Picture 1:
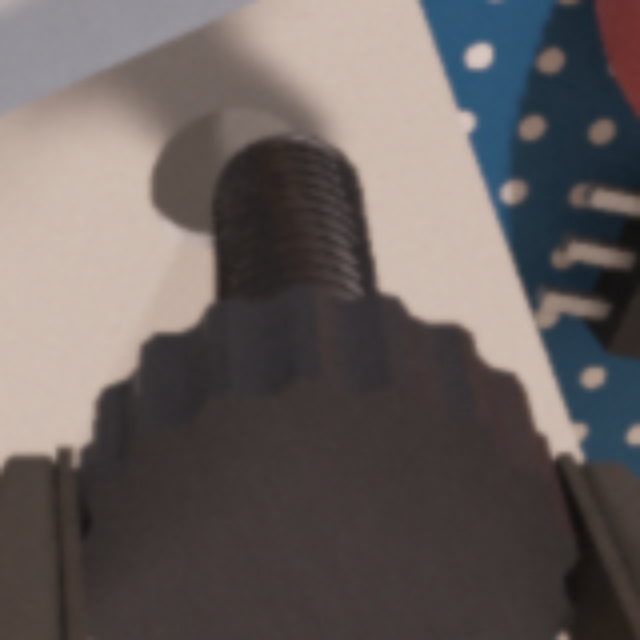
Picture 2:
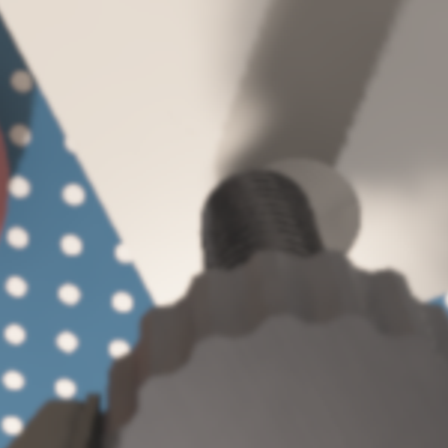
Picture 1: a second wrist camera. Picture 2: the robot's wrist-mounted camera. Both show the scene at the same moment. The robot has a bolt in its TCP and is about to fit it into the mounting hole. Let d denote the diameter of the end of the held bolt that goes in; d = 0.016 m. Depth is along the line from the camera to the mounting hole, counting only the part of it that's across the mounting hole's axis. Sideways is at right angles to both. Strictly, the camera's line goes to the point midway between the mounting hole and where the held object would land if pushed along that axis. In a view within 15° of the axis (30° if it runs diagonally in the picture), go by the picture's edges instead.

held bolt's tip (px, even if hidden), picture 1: (287, 197)
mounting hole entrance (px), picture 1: (229, 180)
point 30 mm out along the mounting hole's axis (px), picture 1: (301, 338)
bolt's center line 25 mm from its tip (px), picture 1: (297, 325)
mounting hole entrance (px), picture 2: (299, 216)
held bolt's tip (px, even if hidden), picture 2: (256, 219)
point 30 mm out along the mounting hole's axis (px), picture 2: (271, 318)
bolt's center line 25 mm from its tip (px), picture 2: (271, 306)
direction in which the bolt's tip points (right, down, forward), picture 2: [-0.10, -0.36, 0.93]
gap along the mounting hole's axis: 3.0 mm
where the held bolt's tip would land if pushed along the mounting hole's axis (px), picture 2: (259, 210)
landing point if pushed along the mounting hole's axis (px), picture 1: (280, 183)
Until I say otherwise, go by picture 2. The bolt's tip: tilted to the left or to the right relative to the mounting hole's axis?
left
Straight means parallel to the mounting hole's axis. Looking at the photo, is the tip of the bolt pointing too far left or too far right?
It's pointing too far left.
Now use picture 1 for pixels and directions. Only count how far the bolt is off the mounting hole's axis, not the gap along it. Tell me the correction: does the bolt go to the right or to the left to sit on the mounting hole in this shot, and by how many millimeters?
To the left, 4.7 millimeters
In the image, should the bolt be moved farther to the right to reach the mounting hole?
No
